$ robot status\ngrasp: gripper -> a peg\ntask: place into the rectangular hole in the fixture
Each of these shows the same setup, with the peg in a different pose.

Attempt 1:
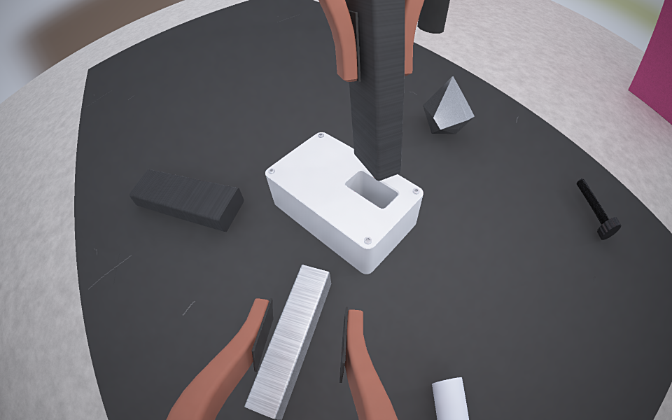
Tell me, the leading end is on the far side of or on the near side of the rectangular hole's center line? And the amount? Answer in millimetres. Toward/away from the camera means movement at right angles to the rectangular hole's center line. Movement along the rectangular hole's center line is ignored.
5.8 mm to the far side
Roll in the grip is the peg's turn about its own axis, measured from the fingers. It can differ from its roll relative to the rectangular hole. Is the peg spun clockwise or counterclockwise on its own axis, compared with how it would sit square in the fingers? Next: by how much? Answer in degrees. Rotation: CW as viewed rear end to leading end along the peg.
9 deg counterclockwise
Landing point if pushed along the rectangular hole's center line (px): x=375, y=182

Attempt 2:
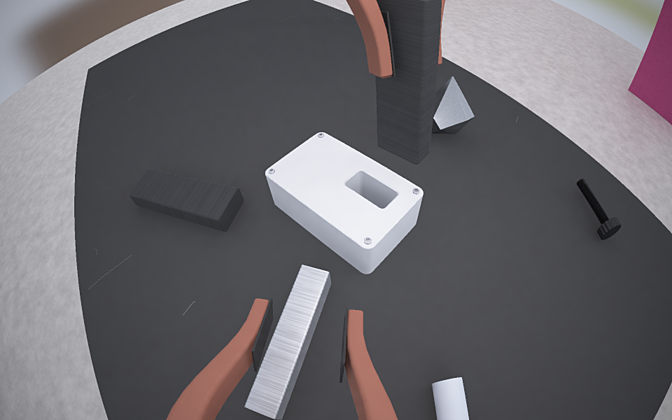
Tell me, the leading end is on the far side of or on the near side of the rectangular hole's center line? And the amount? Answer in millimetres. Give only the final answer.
25.6 mm to the far side
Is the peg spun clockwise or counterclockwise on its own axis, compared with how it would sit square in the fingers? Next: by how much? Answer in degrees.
22 deg counterclockwise
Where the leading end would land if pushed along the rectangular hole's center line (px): x=400, y=165

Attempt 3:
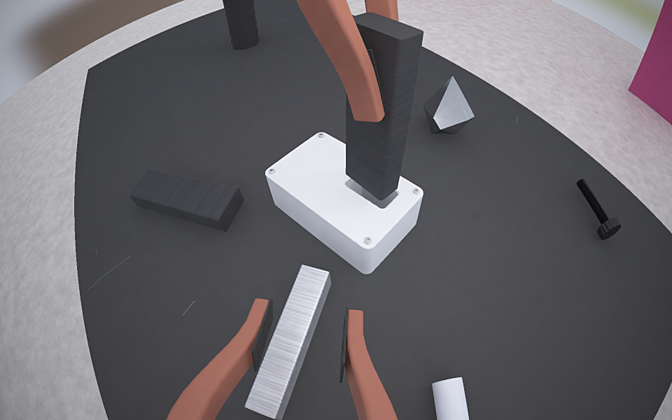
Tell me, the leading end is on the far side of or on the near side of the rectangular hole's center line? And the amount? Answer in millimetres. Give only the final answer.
0.1 mm to the far side
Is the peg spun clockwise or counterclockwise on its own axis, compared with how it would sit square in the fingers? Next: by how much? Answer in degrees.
19 deg clockwise
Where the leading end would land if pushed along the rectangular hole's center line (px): x=371, y=187

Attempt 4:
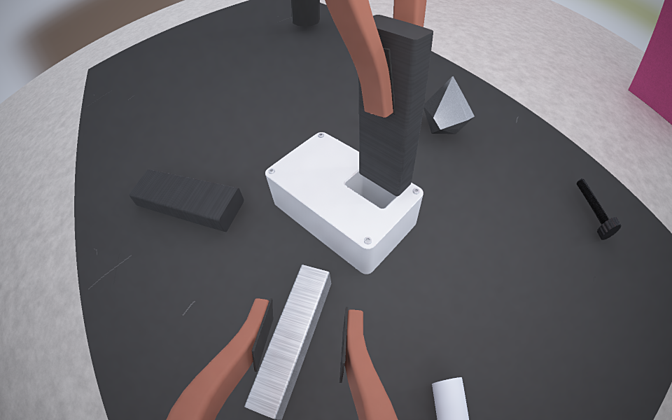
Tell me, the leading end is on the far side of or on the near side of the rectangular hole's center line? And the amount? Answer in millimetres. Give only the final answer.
6.3 mm to the far side
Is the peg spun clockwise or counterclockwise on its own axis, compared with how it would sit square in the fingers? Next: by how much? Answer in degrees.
0 deg
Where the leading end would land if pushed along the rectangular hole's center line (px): x=384, y=182

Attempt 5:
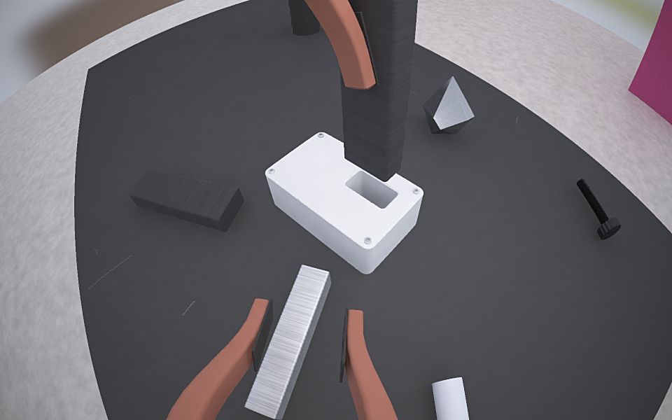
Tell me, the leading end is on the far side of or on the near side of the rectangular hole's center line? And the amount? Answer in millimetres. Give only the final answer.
0.0 mm
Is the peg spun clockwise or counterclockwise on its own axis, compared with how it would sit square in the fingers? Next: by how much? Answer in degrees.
0 deg
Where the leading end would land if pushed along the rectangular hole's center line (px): x=371, y=187

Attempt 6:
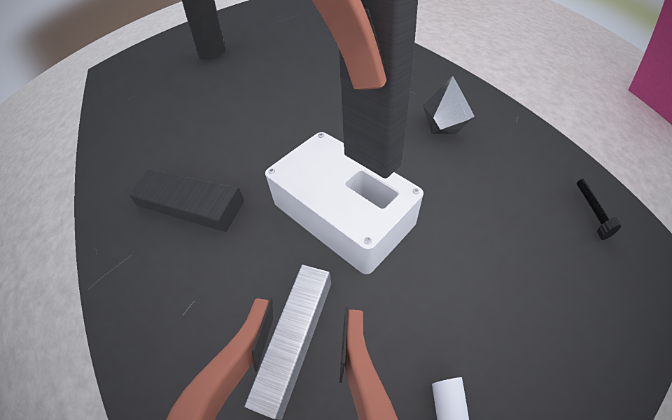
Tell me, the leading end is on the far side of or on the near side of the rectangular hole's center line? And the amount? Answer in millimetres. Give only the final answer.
0.0 mm
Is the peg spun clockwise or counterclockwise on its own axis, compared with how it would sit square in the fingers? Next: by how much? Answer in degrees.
23 deg clockwise
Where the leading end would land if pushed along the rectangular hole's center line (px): x=371, y=187

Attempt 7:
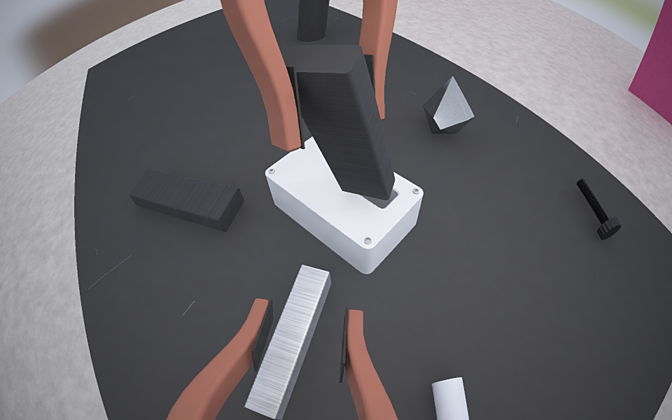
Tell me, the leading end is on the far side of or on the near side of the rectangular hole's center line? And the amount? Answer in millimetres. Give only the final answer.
2.7 mm to the near side
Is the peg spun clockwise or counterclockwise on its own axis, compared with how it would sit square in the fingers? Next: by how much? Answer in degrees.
27 deg counterclockwise
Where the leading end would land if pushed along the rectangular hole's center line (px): x=367, y=190

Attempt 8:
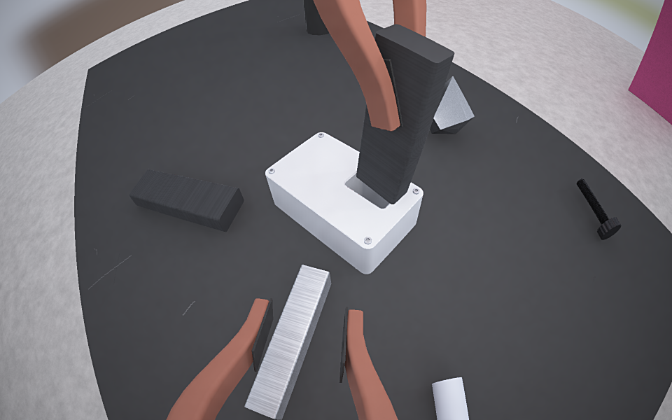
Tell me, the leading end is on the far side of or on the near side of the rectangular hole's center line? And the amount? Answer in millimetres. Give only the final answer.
2.4 mm to the far side
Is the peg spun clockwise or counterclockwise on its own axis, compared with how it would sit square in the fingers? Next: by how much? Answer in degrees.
0 deg
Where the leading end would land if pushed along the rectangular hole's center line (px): x=381, y=186
